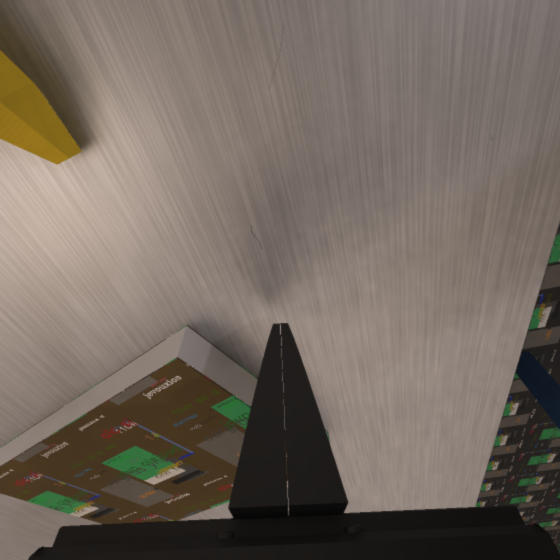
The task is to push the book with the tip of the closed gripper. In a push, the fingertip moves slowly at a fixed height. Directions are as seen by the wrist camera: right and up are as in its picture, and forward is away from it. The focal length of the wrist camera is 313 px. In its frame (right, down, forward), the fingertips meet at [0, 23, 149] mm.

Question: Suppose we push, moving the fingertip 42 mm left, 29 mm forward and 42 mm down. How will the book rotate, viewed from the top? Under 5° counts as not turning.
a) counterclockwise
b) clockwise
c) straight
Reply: c
